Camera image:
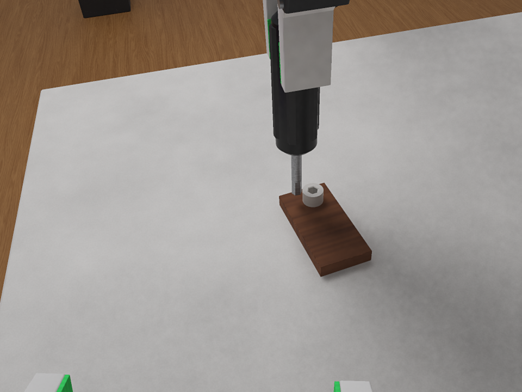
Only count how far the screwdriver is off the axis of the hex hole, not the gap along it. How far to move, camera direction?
2.6 mm away from the camera.

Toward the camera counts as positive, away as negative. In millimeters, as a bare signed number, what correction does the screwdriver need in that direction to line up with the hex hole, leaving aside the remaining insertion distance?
-2.6

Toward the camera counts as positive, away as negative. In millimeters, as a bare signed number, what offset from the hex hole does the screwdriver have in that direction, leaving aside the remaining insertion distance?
2.6

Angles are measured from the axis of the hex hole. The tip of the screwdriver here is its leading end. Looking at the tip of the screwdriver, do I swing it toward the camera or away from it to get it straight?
Away

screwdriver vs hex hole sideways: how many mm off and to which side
9.6 mm, left

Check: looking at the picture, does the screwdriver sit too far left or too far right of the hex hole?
Too far left
